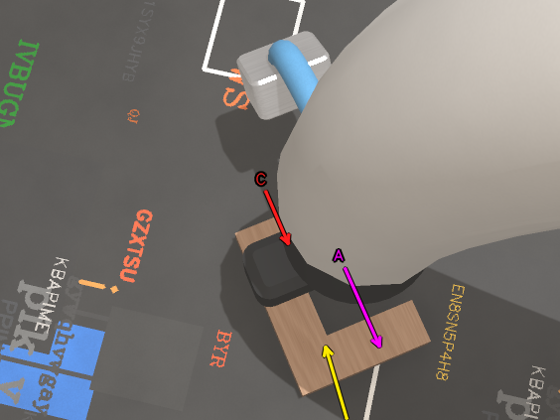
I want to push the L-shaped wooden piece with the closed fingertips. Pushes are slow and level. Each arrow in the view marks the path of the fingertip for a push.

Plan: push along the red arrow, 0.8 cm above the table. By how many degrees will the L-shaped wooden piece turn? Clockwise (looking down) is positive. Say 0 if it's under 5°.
0

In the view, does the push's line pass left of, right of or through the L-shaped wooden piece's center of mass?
Through it

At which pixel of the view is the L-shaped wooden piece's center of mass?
(319, 317)

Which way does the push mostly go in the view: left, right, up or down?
down

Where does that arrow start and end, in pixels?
From (265, 191) to (288, 243)
